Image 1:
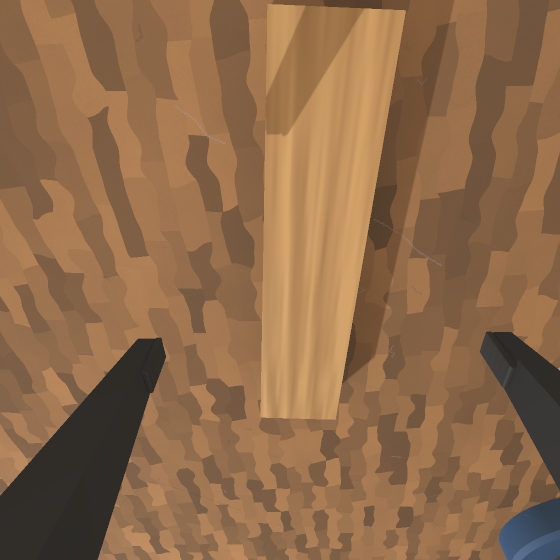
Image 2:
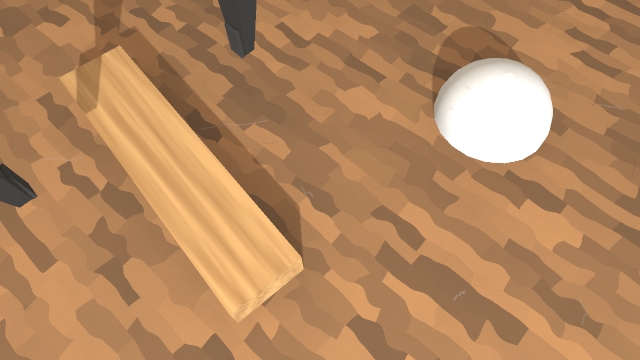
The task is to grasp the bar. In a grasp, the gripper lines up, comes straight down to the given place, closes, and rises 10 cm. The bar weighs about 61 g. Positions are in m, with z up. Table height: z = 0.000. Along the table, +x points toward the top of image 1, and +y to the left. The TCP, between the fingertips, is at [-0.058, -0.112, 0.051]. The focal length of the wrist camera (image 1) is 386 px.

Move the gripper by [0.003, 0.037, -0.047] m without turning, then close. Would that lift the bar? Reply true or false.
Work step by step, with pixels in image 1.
Open fingertips: [103, 262] and [340, 257]
Their height above the table: 0.004 m
Way in: a finger hits the bar at [344, 281].
Answer: false

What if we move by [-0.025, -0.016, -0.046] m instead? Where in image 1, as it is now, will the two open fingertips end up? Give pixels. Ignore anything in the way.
[236, 318] and [456, 314]
